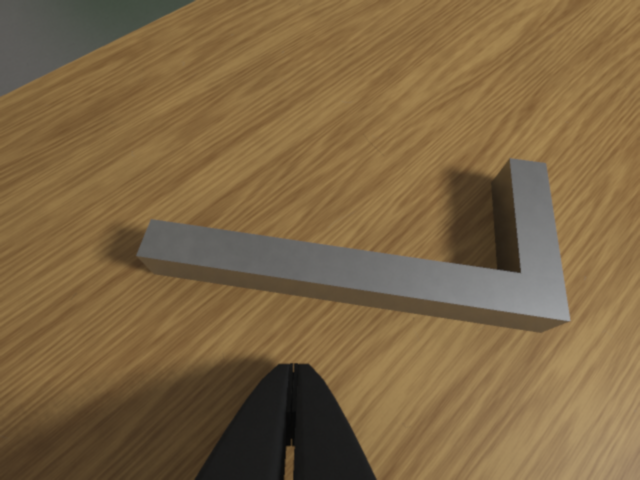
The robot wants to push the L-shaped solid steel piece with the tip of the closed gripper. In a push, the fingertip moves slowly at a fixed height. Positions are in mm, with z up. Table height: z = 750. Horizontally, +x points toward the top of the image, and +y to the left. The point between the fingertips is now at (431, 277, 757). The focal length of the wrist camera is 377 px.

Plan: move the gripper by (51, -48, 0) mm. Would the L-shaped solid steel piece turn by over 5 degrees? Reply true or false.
false
